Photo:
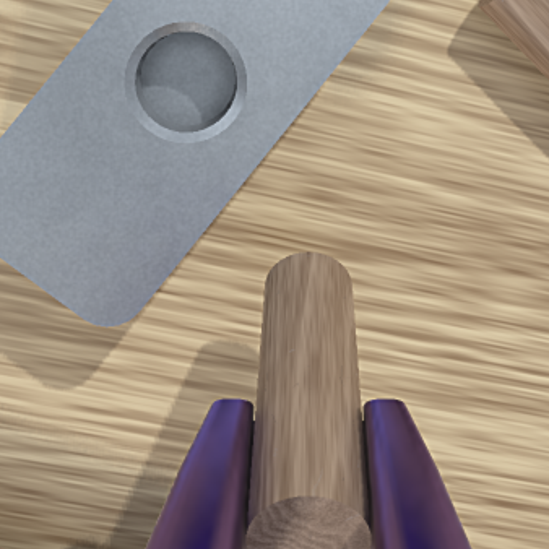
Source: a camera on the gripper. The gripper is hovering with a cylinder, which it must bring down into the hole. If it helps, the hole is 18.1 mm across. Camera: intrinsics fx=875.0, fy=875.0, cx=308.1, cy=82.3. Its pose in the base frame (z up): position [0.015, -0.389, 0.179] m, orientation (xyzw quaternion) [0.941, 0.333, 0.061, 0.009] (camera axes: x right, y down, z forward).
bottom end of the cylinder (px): [308, 288]
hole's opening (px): [186, 82]
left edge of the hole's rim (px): [134, 83]
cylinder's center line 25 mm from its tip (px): [308, 391]
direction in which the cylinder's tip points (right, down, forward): [0.00, -0.41, 0.91]
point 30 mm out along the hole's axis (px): [180, 94]
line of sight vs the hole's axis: 4°
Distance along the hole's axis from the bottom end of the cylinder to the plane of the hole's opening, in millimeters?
Can't tell exactly from nearly end-on: roughly 0 to 5 mm. A look from the side would settle it.
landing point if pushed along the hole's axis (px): [306, 283]
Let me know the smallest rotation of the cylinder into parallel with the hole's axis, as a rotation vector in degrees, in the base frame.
[-20, -9, 0]
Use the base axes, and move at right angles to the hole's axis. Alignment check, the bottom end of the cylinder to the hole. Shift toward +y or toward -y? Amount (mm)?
15.0 mm +y
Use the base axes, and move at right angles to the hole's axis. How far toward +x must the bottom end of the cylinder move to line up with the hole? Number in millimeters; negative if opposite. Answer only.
-39.9
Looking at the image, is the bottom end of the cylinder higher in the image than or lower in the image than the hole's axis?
lower
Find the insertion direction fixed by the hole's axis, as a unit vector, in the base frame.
[0.00, 0.00, -1.00]
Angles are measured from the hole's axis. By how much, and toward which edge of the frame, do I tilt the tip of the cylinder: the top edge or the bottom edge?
21° toward the bottom edge
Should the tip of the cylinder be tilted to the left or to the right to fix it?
The tip should be tilted to the left.
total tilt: 22°
